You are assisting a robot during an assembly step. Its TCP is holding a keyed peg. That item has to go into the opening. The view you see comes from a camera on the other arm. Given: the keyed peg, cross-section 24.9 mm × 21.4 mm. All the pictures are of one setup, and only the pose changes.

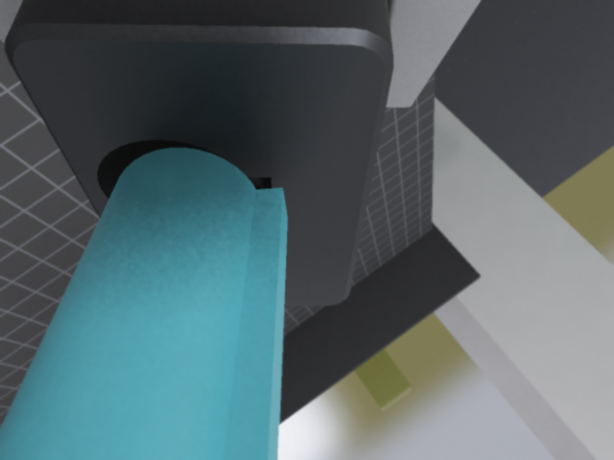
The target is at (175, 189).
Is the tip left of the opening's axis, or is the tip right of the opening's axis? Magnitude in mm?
Right, 2.6 mm
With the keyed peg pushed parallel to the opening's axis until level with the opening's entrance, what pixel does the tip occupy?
(193, 188)
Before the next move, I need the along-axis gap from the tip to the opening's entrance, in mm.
3.2 mm

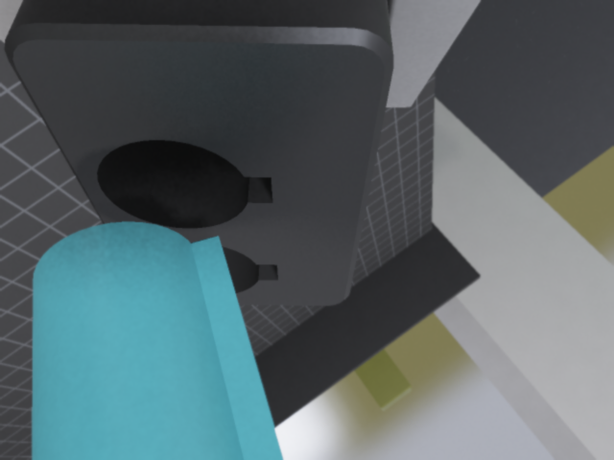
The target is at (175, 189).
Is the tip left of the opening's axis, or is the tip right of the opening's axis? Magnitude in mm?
Left, 5.4 mm
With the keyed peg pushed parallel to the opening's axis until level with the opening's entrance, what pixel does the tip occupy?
(137, 189)
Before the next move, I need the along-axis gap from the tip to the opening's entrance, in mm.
13.9 mm

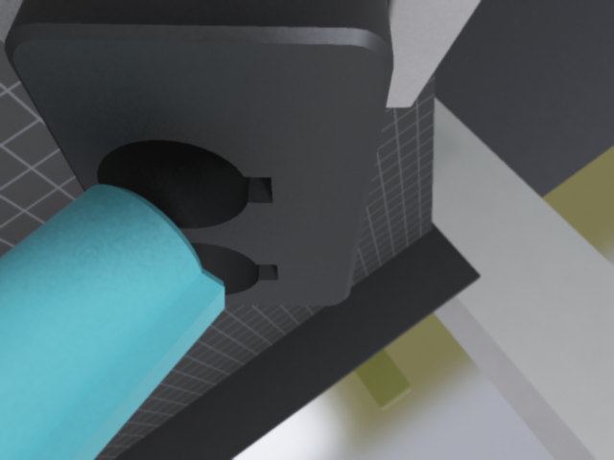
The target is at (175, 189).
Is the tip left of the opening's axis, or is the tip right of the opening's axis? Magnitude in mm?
Left, 2.2 mm
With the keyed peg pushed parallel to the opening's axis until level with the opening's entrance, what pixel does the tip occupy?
(159, 189)
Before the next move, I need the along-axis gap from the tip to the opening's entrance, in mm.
9.0 mm

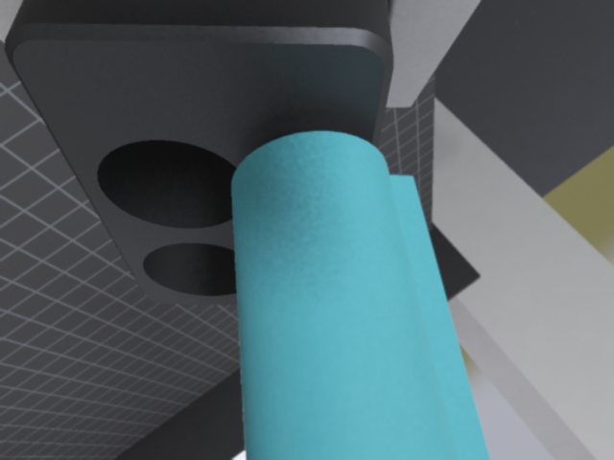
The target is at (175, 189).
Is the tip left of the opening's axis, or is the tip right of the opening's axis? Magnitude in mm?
Right, 19.0 mm
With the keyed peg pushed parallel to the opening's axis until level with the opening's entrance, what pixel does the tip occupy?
(309, 162)
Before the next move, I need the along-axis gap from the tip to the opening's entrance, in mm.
2.7 mm

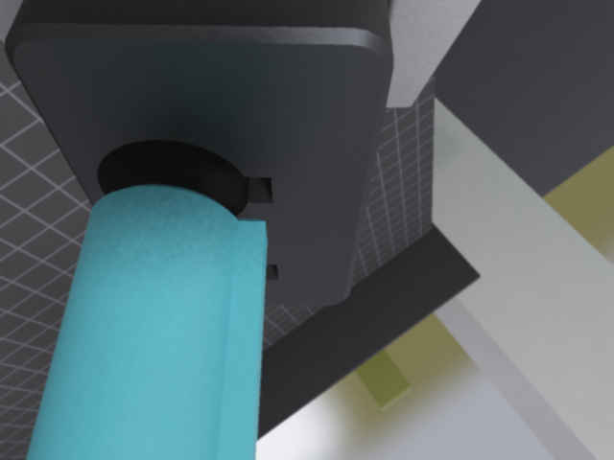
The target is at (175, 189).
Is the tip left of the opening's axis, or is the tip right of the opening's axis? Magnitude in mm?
0.0 mm
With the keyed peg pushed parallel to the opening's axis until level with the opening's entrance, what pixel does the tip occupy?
(175, 189)
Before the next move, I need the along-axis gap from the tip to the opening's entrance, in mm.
6.1 mm

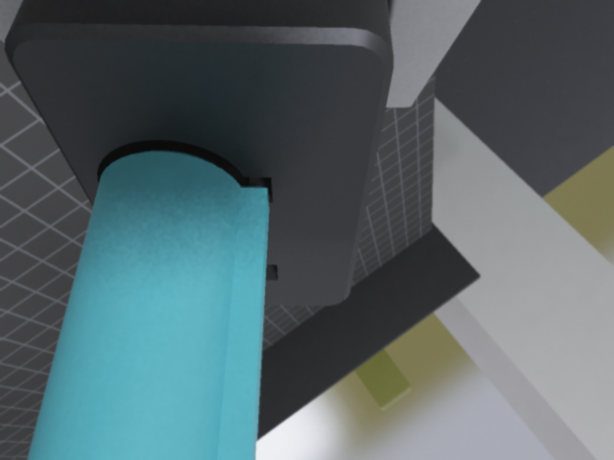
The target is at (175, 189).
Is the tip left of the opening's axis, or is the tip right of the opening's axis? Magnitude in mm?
Right, 0.1 mm
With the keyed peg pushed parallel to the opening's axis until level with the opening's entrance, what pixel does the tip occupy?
(175, 190)
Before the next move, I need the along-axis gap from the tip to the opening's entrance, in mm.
0.2 mm

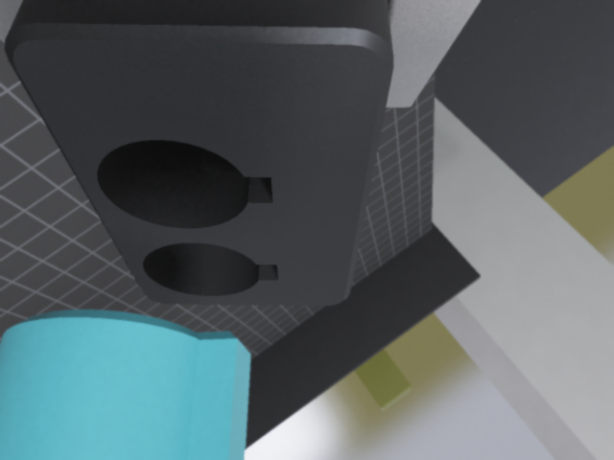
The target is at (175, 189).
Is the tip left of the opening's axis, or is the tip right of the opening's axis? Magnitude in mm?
Left, 3.7 mm
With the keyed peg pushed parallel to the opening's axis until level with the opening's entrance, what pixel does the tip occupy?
(156, 143)
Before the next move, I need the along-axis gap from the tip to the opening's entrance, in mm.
27.8 mm

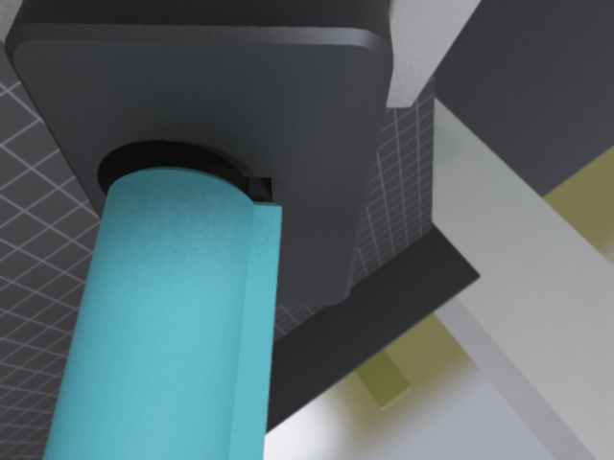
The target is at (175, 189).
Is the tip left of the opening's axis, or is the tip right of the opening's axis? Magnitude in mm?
Right, 1.8 mm
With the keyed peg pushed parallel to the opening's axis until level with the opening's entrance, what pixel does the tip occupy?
(188, 185)
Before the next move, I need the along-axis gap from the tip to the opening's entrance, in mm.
3.1 mm
